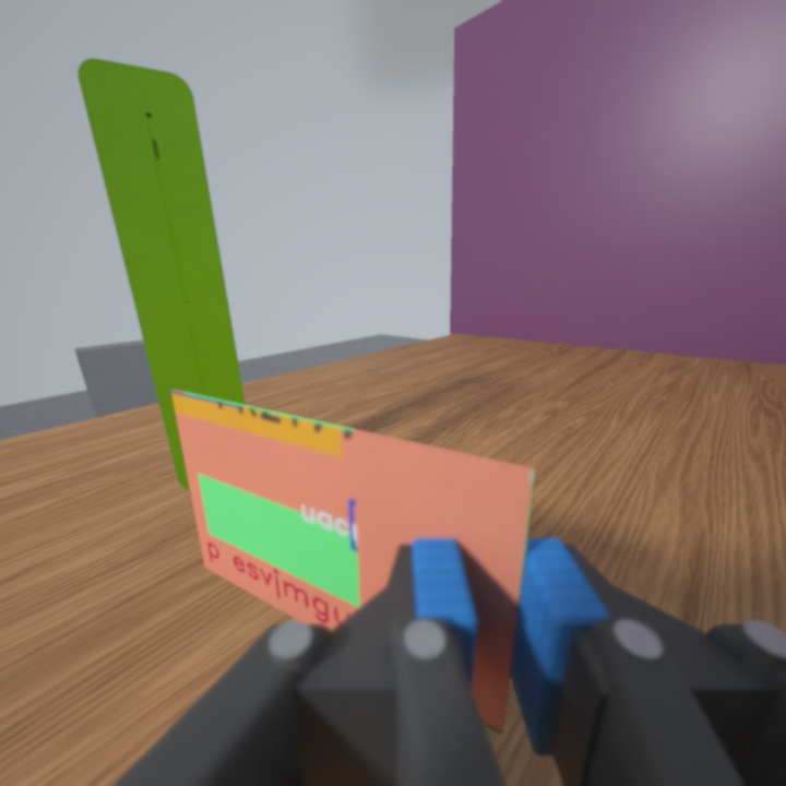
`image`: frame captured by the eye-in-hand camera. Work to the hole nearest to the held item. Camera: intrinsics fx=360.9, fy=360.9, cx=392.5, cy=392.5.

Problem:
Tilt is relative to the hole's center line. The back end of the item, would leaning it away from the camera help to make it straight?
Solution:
Yes
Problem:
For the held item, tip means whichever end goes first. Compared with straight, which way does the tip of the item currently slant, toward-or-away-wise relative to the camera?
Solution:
Away from the camera
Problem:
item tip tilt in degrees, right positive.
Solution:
-33
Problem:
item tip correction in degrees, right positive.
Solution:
33
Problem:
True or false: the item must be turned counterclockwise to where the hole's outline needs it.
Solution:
True
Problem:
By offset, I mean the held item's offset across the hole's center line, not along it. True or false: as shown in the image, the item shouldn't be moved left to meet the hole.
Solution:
True
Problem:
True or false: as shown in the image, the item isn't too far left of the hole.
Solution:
False
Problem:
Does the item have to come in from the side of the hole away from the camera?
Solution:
Yes
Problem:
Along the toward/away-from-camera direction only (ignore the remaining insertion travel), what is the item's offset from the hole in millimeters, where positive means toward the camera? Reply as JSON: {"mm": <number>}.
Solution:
{"mm": -13.9}
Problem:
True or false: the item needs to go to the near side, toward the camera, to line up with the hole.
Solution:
True
